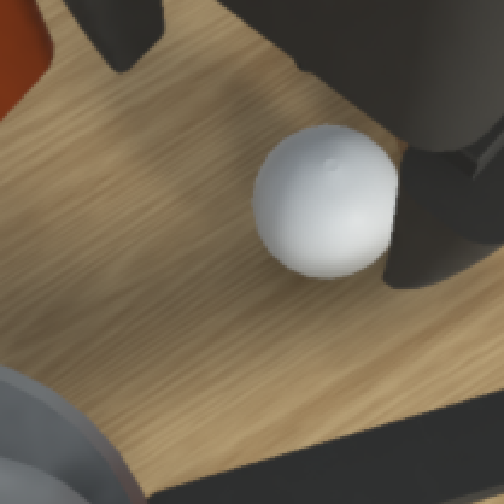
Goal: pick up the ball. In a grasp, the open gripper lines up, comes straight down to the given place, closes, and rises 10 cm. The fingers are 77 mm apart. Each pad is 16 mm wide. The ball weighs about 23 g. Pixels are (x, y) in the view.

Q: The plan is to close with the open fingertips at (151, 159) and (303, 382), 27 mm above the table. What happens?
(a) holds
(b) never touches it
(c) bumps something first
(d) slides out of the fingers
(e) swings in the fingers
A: b
